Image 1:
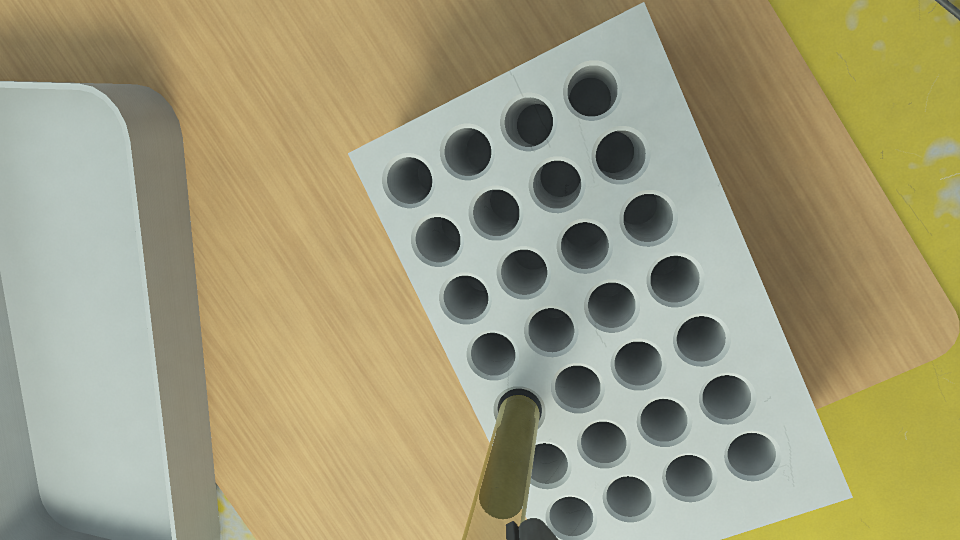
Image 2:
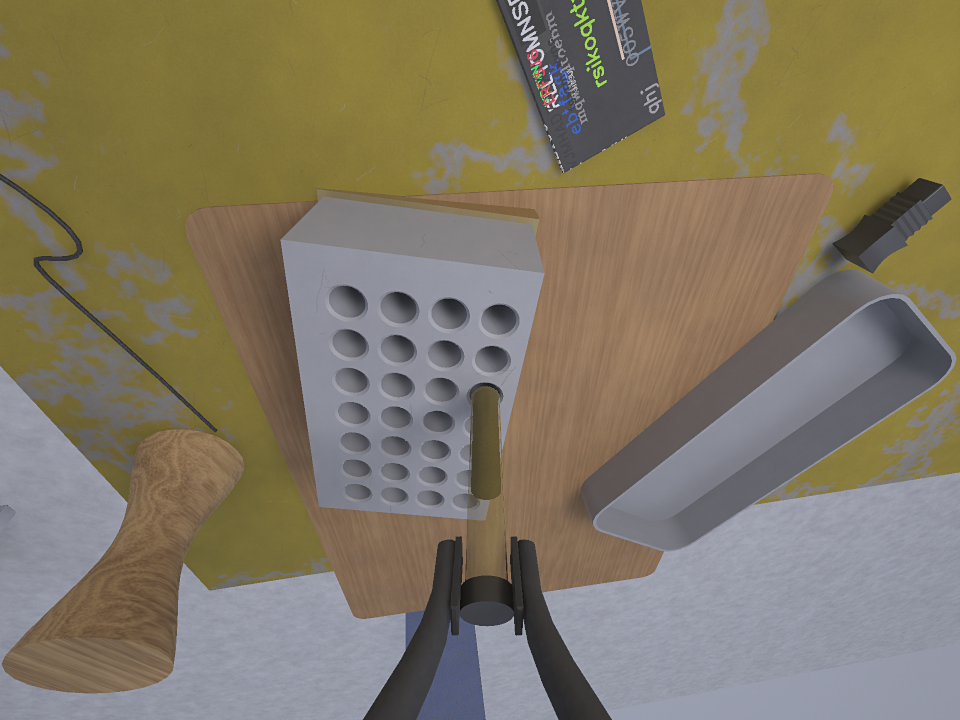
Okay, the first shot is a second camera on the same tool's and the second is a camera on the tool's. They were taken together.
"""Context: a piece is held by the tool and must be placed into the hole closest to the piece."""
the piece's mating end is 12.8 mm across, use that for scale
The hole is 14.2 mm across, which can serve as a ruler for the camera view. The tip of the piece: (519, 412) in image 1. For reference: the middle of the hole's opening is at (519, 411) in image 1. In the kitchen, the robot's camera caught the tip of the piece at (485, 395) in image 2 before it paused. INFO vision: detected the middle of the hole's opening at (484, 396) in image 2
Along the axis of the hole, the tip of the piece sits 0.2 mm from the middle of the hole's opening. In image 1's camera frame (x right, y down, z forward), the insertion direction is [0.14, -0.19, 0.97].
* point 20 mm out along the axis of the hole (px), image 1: (513, 439)
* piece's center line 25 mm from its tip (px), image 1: (511, 448)
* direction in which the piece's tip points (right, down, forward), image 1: [0.14, -0.19, 0.97]
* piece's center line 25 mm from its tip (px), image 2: (485, 436)
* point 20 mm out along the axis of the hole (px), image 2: (485, 428)
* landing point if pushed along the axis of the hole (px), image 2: (485, 395)
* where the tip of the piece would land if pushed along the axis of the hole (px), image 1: (519, 412)
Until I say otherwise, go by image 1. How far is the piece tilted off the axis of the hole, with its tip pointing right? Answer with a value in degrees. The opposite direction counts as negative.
0
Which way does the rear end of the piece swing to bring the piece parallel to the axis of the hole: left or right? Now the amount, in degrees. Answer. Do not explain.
0 degrees
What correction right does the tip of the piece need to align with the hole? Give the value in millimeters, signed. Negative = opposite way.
-0.1
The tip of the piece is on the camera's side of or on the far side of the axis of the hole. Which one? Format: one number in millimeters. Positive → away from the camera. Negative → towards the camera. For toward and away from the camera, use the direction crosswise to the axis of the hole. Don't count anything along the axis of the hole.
0.5
